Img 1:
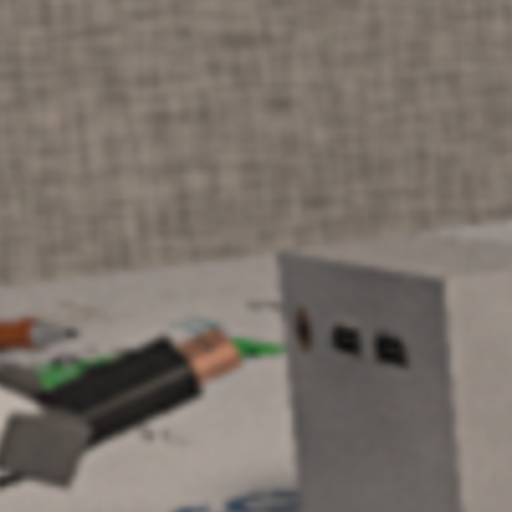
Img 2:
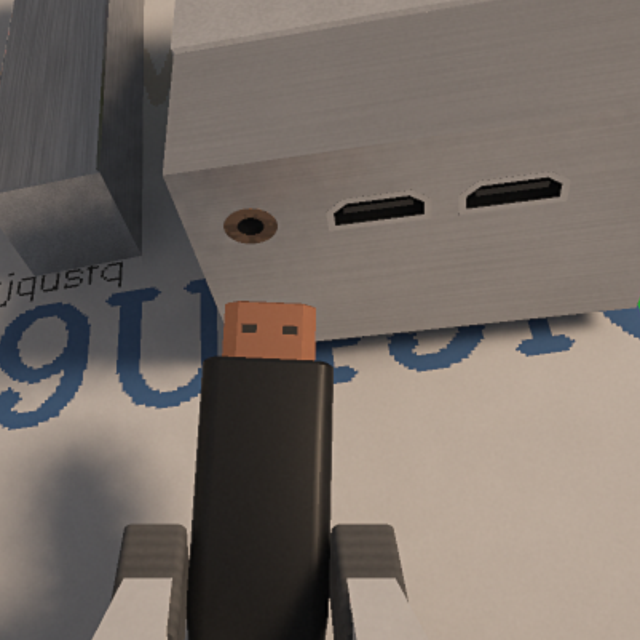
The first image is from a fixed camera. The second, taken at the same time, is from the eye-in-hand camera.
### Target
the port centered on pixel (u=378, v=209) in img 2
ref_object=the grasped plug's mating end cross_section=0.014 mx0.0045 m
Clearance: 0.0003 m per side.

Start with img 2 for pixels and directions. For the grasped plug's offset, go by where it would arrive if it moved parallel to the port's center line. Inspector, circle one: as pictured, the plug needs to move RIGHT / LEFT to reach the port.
Right

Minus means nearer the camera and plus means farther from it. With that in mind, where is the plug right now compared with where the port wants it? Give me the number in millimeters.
+1.7 mm

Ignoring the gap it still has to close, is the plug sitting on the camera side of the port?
No

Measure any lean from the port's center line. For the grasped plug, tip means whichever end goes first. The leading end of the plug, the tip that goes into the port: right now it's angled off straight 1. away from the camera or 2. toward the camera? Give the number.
2

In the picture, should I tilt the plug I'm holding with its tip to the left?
Yes

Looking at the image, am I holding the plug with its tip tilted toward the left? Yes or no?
No
